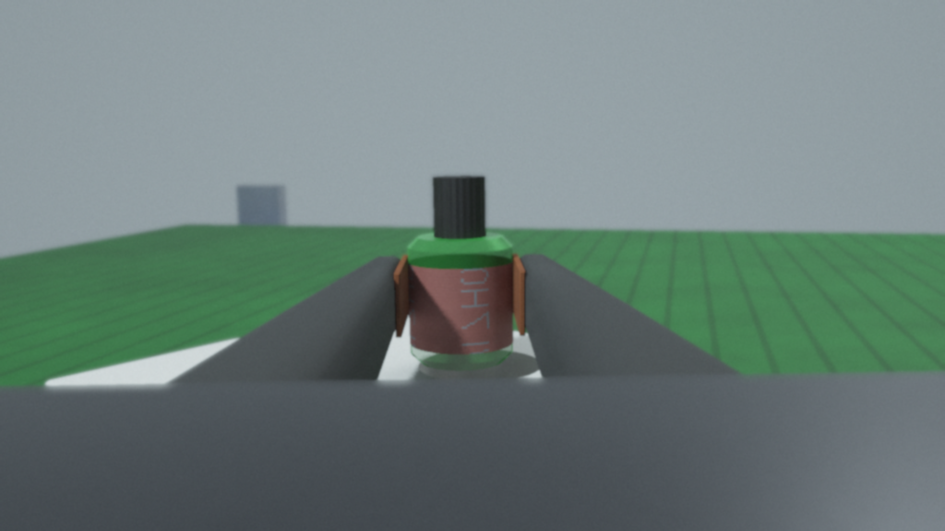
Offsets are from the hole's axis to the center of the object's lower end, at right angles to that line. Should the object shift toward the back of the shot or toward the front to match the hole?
Toward the back
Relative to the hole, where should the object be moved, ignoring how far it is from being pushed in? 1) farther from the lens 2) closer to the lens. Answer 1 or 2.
1
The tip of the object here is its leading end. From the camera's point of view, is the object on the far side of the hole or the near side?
The near side
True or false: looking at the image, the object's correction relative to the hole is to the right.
True
